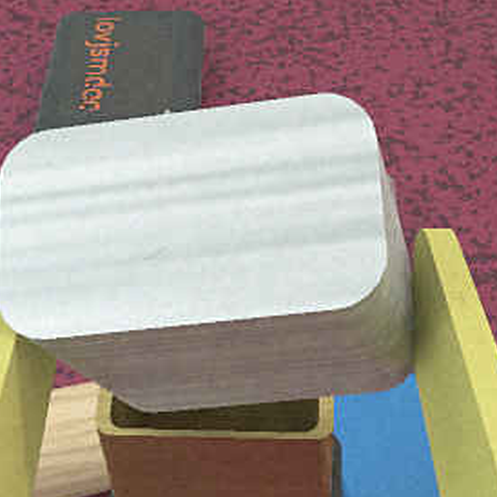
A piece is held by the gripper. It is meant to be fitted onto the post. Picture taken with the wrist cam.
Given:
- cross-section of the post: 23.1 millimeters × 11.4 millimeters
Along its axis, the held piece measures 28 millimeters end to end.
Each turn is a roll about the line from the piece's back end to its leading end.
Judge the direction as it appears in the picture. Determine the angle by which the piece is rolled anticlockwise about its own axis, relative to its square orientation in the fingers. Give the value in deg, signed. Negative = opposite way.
2.8
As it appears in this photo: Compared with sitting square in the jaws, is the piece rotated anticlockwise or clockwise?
Anticlockwise
